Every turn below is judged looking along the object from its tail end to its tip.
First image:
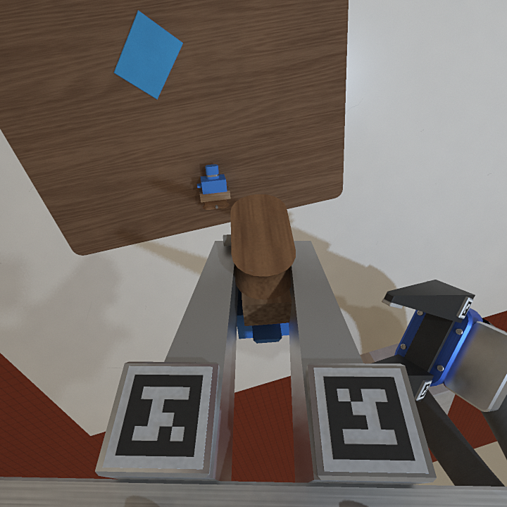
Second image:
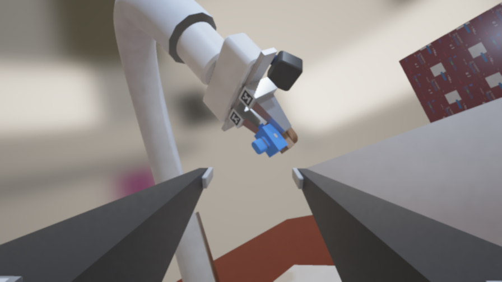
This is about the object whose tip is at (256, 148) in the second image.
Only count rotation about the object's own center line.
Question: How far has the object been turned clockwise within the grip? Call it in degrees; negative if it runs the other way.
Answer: -5
